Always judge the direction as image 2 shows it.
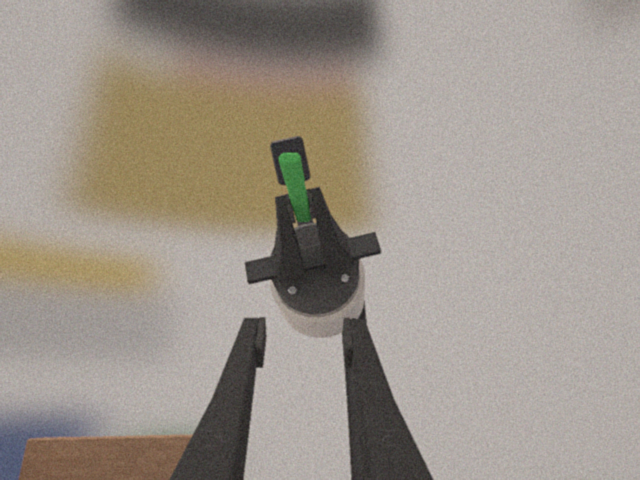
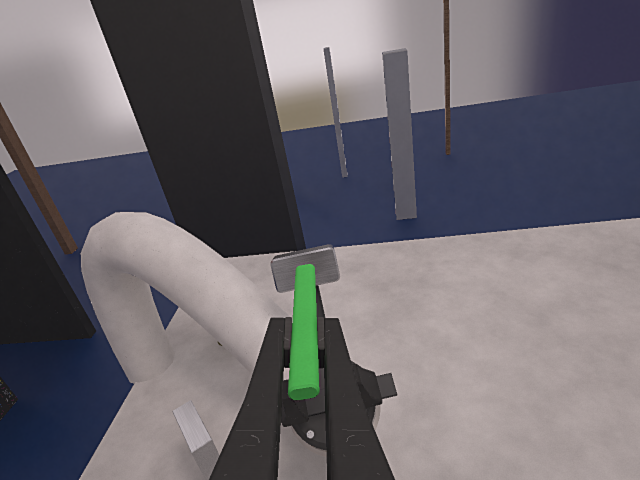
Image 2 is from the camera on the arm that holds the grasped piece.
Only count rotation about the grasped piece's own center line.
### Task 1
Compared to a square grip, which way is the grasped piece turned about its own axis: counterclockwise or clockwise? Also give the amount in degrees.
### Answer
counterclockwise, 11 deg
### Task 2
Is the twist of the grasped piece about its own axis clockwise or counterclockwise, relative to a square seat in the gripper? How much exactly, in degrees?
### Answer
counterclockwise, 11 deg
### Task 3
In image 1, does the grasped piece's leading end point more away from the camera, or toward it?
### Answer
toward
